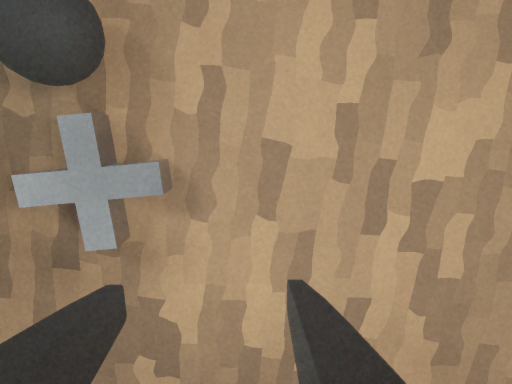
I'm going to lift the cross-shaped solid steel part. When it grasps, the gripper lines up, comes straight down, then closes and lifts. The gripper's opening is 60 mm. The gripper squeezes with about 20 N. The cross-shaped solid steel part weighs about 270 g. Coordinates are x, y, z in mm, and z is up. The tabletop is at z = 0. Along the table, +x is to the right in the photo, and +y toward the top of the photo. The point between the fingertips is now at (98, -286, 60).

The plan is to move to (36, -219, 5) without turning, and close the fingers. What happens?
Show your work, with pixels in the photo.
Open fingertips: (35, 120) and (154, 117)
Their height above the table: 5 mm
Way in: clear.
The fingers overlap it by 12 mm from their tips.
Width at the pads: 15 mm
Once gripped, the pads press on it head-on.
Weight: about 270 g
Center of mass: (97, 182), 31 mm horizontally from the middle of where it's gripped
The pads can hold that.
Answer: It's held firmly, and lifts cleanly.
